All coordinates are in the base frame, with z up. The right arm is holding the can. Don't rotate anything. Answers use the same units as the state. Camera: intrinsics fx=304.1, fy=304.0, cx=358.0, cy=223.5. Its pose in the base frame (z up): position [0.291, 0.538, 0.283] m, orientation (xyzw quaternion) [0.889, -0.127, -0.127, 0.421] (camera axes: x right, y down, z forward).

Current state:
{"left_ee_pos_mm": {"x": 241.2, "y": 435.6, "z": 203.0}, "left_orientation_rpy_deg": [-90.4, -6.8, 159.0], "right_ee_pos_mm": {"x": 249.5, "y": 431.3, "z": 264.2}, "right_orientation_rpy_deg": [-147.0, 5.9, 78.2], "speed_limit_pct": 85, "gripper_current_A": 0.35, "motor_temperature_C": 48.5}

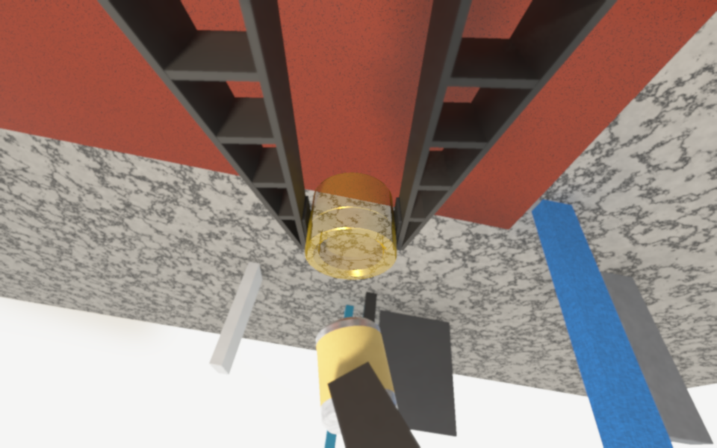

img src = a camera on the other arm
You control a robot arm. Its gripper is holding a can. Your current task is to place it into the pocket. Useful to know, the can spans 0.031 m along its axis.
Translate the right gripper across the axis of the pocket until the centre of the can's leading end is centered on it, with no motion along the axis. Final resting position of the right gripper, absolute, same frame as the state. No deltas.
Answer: {"x": 255.1, "y": 444.7, "z": 263.7}

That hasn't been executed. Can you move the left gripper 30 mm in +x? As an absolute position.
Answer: {"x": 271.2, "y": 435.6, "z": 203.0}
